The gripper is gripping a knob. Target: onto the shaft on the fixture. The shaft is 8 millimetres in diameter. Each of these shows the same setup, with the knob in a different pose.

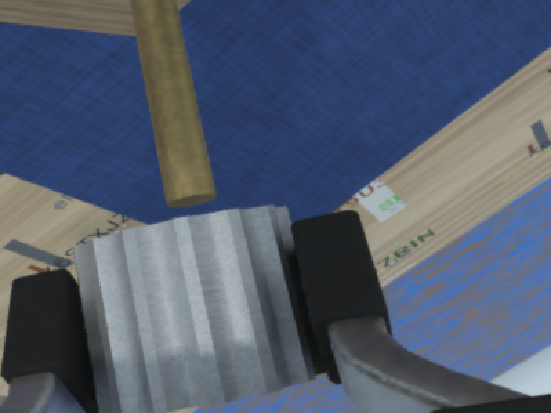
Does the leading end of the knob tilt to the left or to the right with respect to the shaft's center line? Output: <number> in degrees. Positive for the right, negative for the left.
-0.8
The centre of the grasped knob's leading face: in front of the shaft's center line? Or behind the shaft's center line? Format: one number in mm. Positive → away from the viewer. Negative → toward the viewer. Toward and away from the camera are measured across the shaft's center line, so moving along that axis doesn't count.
-0.5
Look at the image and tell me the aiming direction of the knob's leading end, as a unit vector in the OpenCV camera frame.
[-0.18, -0.94, 0.29]

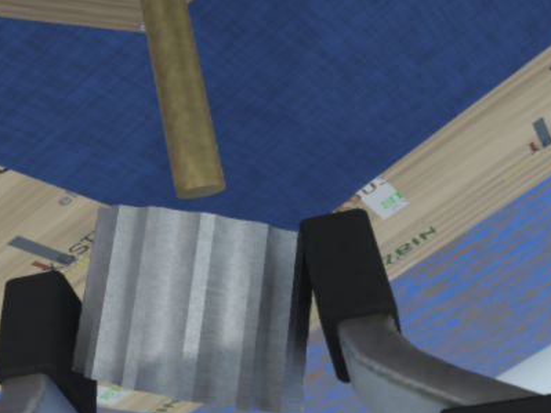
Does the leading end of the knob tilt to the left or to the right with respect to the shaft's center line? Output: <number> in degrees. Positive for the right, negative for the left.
18.8
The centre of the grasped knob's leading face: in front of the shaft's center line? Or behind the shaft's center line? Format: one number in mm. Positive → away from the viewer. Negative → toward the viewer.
-1.5
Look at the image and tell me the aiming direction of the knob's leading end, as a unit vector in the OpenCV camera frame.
[0.16, -0.95, 0.27]

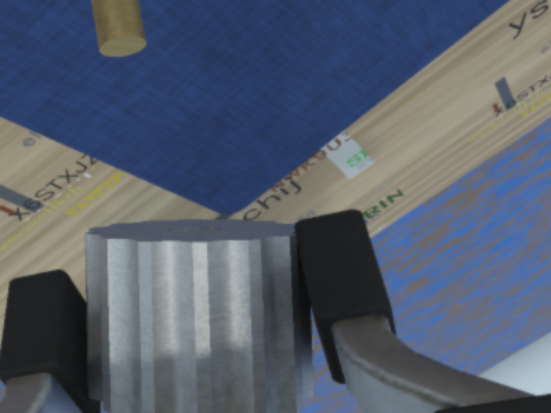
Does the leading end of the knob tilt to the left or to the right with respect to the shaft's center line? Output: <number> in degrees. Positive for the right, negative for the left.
8.9
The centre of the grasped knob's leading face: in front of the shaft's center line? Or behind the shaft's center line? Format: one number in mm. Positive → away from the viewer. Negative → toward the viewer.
1.0
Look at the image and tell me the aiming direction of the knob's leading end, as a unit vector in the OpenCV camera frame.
[-0.02, -1.00, 0.09]

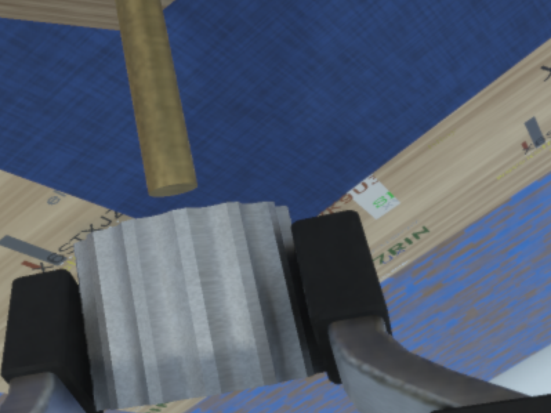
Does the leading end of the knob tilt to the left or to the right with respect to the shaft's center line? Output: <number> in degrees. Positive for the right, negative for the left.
0.0
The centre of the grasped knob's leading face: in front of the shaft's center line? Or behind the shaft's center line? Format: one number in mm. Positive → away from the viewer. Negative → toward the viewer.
0.0
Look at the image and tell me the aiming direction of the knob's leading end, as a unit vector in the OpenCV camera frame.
[-0.16, -0.92, 0.35]

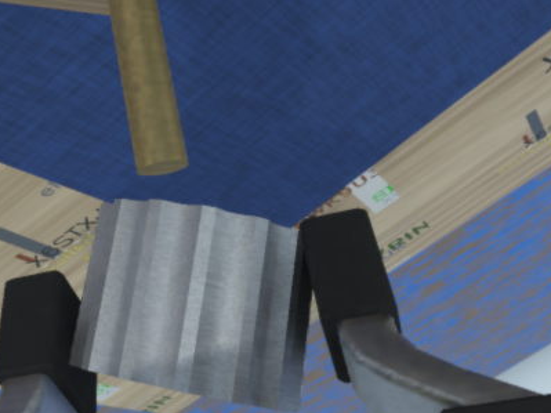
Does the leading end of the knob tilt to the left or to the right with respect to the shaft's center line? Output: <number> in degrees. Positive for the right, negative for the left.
20.1
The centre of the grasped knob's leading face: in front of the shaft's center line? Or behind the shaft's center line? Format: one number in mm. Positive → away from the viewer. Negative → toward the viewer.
5.8
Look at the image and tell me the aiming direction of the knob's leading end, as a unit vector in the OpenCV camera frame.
[0.19, -0.93, 0.32]

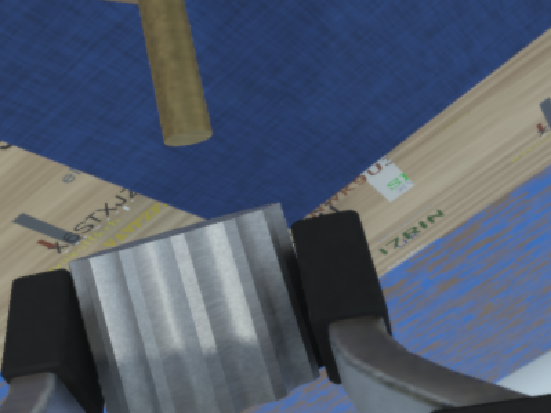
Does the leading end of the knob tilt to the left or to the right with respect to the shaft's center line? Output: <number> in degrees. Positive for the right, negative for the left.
-5.4
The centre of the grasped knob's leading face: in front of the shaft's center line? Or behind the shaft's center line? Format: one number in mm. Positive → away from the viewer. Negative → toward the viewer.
-1.1
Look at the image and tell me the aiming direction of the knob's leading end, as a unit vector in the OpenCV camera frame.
[-0.27, -0.95, 0.17]
